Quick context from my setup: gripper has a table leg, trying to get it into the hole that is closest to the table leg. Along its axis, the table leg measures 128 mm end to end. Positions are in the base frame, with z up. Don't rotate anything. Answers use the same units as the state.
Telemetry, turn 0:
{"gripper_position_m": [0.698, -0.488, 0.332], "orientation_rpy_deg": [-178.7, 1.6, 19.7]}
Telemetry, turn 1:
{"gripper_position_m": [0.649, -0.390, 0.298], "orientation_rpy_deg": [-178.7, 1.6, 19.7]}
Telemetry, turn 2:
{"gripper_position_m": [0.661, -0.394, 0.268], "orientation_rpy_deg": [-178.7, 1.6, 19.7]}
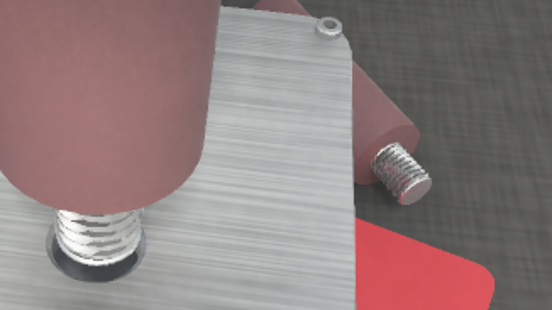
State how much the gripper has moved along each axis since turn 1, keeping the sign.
[0.012, -0.004, -0.030]
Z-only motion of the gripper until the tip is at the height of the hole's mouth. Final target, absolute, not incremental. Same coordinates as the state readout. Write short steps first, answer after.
Now at [0.661, -0.394, 0.268]
Move by [0.000, 0.000, -0.003]
x: 0.661 + 0.000 = 0.661
y: -0.394 + 0.000 = -0.394
z: 0.268 - 0.003 = 0.265
So: [0.661, -0.394, 0.265]
